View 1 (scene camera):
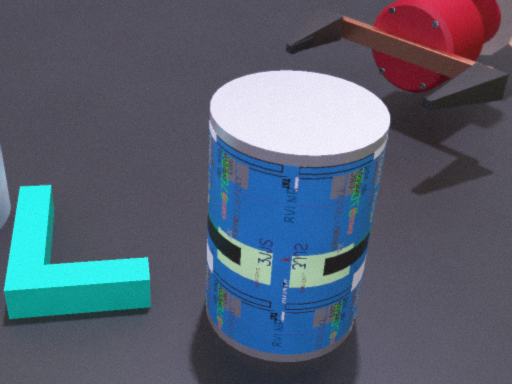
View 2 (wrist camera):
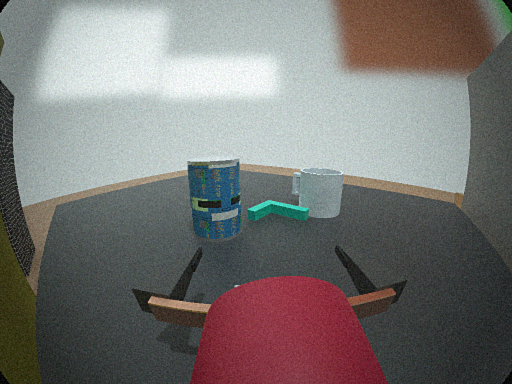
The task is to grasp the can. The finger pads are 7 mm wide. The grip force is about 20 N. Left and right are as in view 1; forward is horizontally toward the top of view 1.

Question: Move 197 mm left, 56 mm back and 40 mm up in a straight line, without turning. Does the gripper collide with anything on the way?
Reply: No
